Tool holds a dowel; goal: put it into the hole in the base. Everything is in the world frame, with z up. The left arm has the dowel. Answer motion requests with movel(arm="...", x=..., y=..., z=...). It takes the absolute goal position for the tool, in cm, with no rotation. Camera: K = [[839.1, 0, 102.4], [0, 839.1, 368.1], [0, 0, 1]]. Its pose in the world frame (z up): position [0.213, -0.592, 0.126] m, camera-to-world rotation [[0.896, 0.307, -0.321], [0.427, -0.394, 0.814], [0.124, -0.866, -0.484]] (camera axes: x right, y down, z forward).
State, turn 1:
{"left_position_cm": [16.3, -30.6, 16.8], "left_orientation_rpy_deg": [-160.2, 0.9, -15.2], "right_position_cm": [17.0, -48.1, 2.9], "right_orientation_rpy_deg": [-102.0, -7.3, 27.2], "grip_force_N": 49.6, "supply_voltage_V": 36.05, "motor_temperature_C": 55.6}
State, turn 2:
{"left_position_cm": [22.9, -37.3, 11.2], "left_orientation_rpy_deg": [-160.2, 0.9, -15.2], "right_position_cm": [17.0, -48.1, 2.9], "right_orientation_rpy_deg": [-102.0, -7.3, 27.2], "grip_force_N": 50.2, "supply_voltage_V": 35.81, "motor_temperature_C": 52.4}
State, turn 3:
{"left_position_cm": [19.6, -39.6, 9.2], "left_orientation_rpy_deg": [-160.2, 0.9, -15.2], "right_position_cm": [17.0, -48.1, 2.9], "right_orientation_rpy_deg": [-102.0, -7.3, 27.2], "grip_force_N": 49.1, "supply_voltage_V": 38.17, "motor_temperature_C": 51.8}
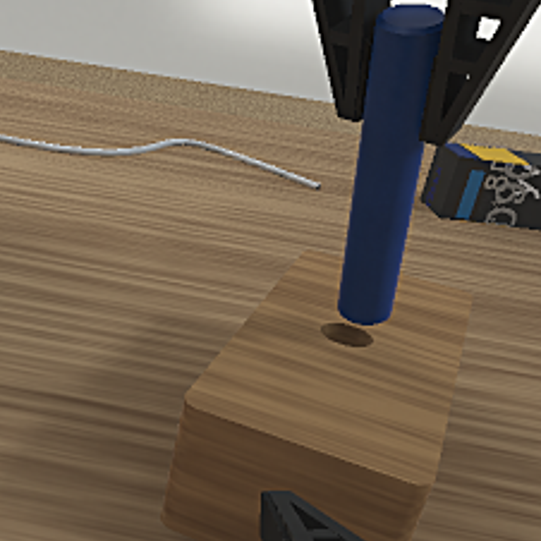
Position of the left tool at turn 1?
[16.3, -30.6, 16.8]
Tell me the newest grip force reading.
49.1 N
